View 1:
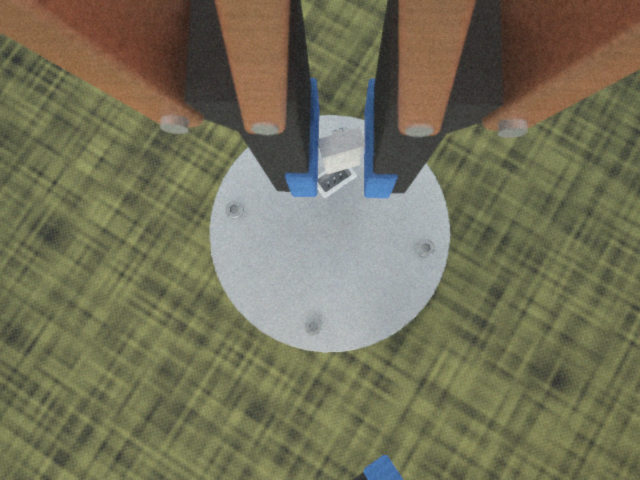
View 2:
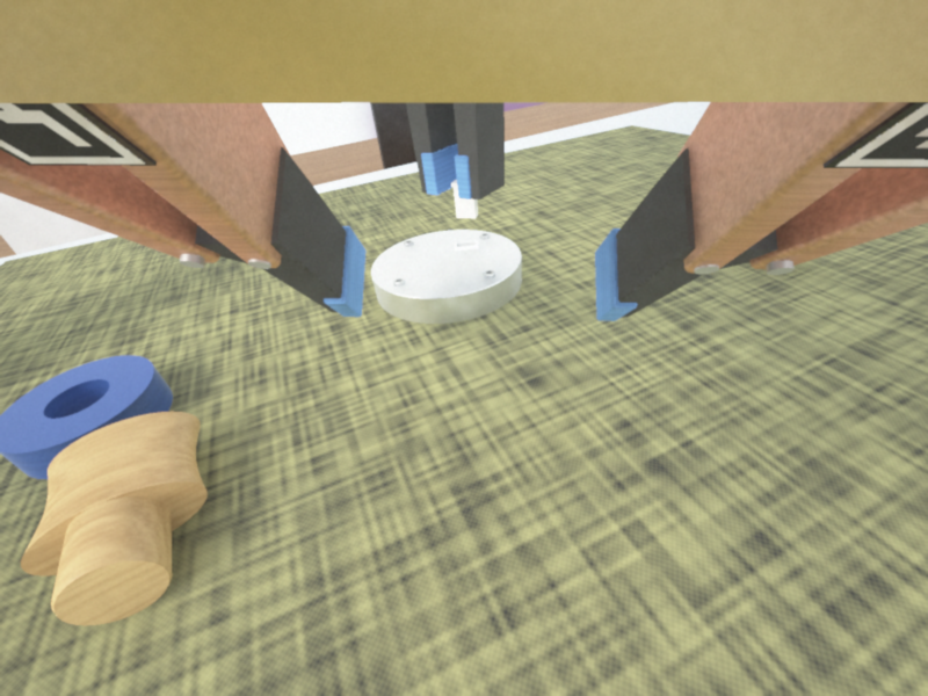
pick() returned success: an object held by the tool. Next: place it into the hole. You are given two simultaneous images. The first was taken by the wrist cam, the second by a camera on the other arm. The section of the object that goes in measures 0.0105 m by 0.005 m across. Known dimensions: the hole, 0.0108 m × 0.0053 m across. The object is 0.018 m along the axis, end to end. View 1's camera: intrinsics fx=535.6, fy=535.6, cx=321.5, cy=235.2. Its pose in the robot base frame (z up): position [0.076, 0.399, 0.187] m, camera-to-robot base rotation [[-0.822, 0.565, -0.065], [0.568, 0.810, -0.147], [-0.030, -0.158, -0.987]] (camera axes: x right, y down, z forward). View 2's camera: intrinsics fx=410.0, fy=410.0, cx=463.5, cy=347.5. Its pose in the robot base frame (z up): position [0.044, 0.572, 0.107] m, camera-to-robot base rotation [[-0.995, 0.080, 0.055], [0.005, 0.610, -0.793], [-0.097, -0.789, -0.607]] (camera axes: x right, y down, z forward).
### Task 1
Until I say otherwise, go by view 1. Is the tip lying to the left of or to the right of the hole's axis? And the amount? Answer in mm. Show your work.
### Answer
Tip at (341, 162), hole at (334, 177)
Gap along the axis ≈ 15.5 mm
Pushed straight in, it lands at (340, 176)
Its miss has a component of 6.6 px right
Scale that way ≈ 3.04 px/mm
Offset = 6.6 / 3.04 = 2.2 mm
Answer: right, 2.2 mm
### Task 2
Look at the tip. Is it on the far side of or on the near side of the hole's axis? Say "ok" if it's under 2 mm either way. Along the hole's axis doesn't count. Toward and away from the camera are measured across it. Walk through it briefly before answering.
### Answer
View 1: tip at (341, 162), hole at (334, 177)
View 2: tip at (467, 216), hole at (466, 244)
Let g be the gap along the axis, d the offset away from view 1's camera, and s the offset to the right in view 1
s ≈ 2.2 mm
In view 1 it looks 4.4 mm out along the axis: 0.26 g + 0.96 d - 0.02 s = 4.4
In view 2 it looks 13.9 mm out along the axis: 0.92 g + 0.32 d - 0.23 s = 13.9
Solving: g = 15.5 mm, d = 0.4 mm
Answer: ok
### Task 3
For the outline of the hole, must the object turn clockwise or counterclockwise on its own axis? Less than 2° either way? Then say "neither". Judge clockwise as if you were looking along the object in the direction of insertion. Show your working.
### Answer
Across its tip, its midline runs from (324, 167) to (357, 157)
Matched to the hole, that would run from (326, 172) to (355, 152)
So it's rolled about 18° clockwise
Answer: counterclockwise
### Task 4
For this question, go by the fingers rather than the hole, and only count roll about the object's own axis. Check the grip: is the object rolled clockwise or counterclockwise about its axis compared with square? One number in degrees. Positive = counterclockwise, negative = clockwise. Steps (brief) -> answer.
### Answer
Across its tip, its midline runs from (324, 167) to (357, 157)
Square in the fingers, that would run from (323, 162) to (358, 162)
So it's rolled about 18° counterclockwise
Answer: +18
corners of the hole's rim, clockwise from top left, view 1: (316, 179), (343, 161), (352, 174), (325, 192)
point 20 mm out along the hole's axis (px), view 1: (333, 159)
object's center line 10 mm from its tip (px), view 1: (341, 151)
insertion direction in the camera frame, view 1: [0.03, 0.16, 0.99]
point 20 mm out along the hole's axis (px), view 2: (462, 207)
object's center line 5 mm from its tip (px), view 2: (466, 207)
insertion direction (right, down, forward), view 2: [0.10, 0.79, 0.61]
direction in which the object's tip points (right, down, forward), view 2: [0.09, 0.79, 0.60]
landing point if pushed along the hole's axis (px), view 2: (470, 244)
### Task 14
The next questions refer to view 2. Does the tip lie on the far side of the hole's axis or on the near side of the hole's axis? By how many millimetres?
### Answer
near side, 1.0 mm
